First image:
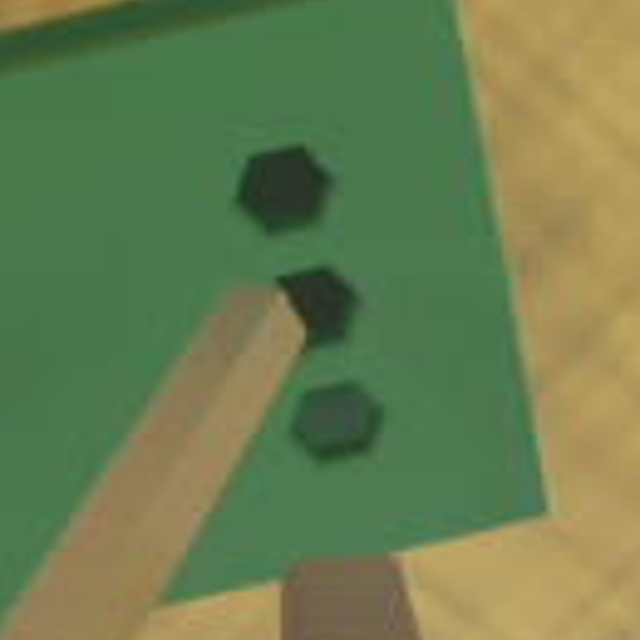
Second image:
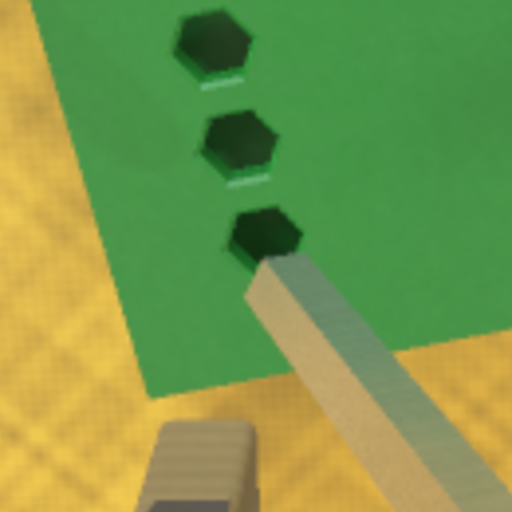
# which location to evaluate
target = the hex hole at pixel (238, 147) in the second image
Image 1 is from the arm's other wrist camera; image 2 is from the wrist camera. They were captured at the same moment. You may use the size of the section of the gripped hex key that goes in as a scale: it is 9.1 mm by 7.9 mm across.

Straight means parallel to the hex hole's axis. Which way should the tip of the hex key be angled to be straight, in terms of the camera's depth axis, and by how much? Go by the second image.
Toward the camera, 10°
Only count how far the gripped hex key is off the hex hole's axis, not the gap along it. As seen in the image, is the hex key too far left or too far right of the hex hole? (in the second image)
Too far right
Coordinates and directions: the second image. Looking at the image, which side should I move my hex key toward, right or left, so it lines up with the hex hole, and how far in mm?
Left, 8.7 mm
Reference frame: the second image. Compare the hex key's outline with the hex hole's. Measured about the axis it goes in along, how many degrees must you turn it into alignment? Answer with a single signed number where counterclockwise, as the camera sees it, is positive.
+12 degrees
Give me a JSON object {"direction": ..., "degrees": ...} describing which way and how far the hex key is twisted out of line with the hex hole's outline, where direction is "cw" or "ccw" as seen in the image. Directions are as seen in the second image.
{"direction": "cw", "degrees": 12}
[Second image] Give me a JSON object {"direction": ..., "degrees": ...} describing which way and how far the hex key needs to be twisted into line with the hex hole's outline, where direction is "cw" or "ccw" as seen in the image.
{"direction": "ccw", "degrees": 12}
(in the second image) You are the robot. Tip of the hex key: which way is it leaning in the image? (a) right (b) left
b
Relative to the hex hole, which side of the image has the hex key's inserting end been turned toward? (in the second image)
Left
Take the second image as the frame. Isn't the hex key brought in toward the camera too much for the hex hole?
No
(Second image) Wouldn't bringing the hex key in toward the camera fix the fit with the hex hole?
Yes
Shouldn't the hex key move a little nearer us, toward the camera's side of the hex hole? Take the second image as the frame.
Yes
